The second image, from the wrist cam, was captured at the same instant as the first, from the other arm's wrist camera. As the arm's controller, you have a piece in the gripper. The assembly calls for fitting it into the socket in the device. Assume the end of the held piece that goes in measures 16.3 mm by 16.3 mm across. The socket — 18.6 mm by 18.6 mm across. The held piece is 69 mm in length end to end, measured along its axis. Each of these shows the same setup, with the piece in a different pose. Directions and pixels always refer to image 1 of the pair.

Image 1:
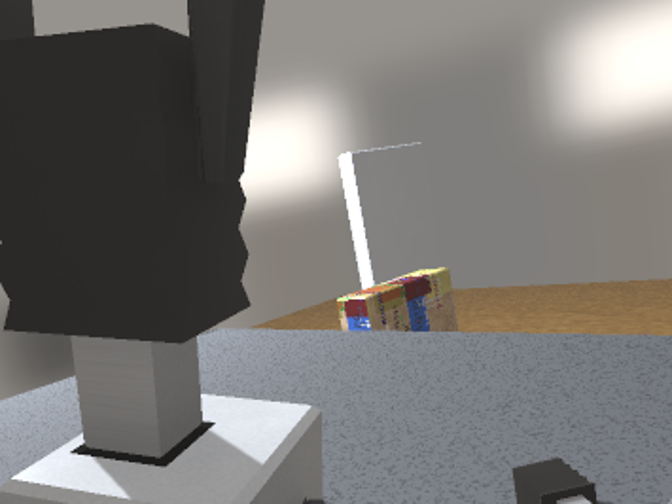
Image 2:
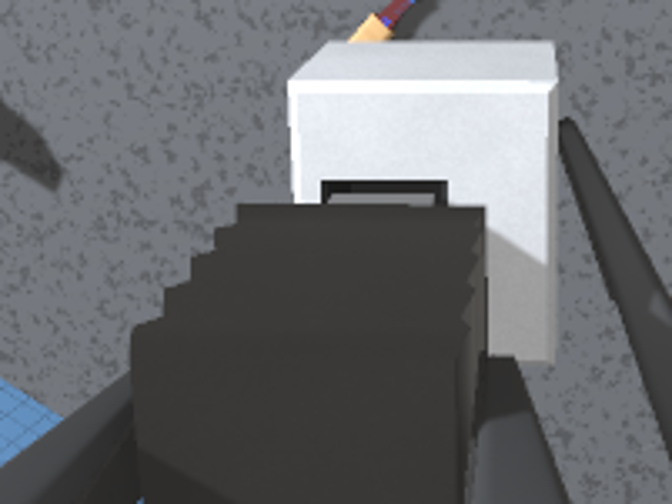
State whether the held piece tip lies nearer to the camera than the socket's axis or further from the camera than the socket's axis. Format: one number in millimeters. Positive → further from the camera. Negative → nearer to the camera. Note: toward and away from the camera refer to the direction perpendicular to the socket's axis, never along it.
0.0
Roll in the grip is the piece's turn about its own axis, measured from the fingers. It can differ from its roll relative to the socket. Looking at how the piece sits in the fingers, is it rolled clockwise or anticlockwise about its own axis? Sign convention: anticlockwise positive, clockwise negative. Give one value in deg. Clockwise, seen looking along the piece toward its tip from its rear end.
0
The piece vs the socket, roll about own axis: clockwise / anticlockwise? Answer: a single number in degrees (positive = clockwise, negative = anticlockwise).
0
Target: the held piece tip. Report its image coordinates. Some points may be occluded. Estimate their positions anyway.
(146, 435)
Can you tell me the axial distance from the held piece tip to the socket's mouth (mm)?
0.3 mm

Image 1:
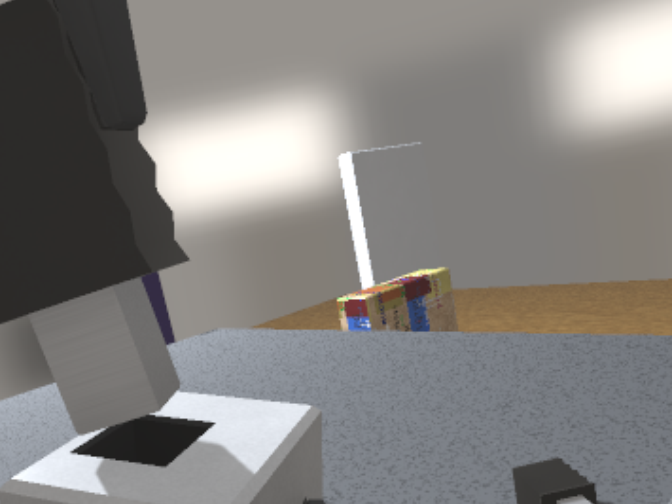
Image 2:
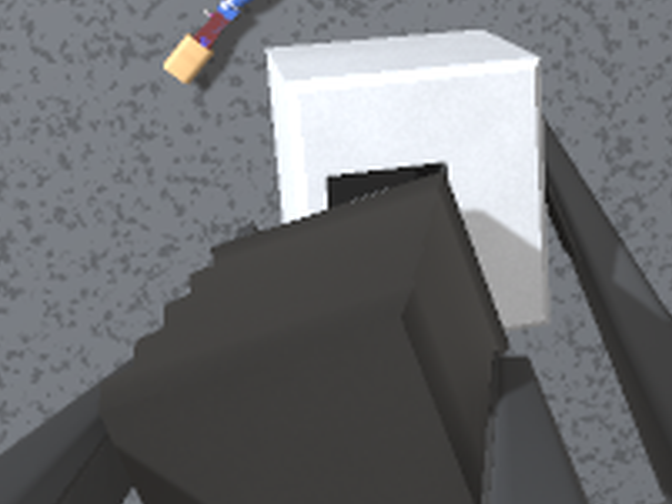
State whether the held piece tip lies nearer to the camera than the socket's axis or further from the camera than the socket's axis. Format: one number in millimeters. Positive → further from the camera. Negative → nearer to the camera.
1.1
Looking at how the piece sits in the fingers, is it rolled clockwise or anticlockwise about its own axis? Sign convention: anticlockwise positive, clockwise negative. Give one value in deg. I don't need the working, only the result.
19
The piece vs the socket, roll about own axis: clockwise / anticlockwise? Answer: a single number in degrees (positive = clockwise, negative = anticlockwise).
-16
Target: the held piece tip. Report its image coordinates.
(133, 410)
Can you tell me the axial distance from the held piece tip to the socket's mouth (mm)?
5.4 mm

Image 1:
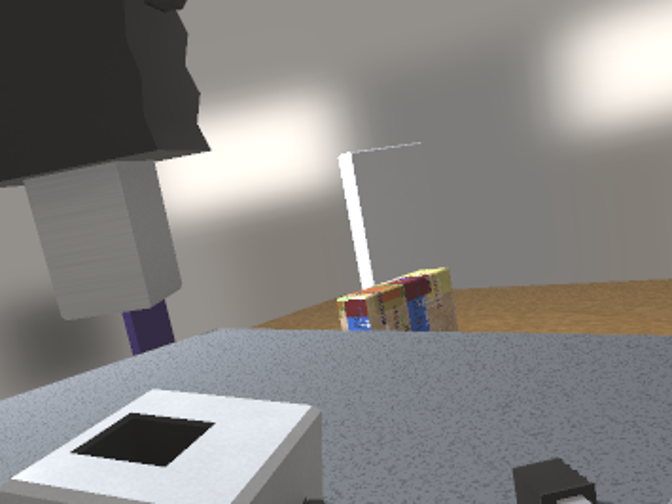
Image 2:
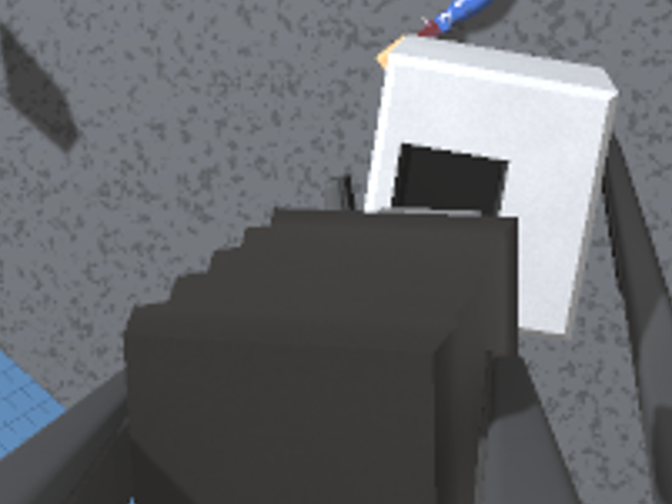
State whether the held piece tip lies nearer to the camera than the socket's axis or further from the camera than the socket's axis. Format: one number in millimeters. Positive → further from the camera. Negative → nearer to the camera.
-1.6
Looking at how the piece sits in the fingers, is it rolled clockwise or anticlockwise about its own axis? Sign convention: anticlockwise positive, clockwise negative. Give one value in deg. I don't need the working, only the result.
0
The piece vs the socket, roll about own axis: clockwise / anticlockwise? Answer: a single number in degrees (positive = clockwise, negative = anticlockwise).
-10
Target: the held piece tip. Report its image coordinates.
(126, 303)
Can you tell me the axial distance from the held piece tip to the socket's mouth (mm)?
27.0 mm

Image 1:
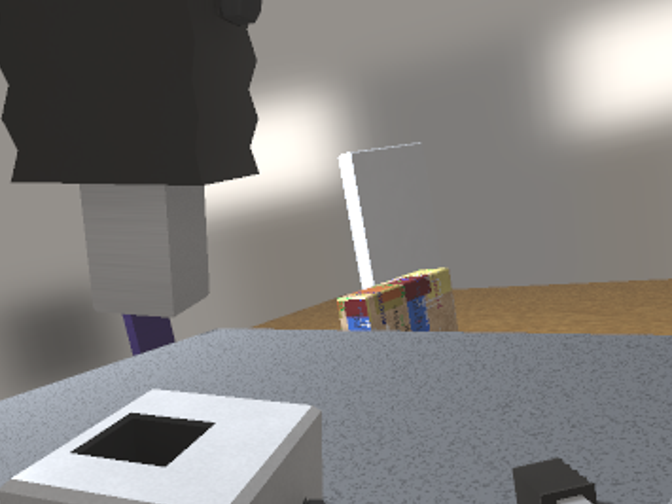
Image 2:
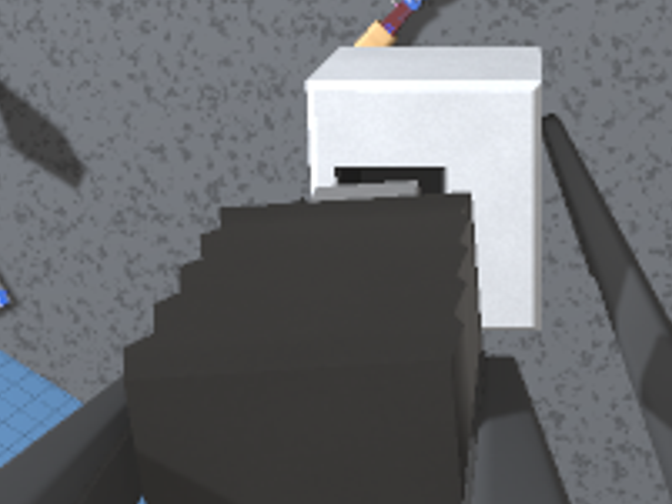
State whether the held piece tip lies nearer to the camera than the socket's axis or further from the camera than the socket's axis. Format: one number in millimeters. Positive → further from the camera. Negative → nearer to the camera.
5.6
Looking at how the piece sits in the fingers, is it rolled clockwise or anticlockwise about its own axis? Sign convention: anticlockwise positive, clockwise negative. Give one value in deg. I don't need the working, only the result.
3
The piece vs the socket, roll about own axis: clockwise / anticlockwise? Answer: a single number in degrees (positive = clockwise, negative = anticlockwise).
-3
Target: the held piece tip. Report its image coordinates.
(154, 303)
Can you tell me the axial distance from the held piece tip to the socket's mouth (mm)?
25.1 mm
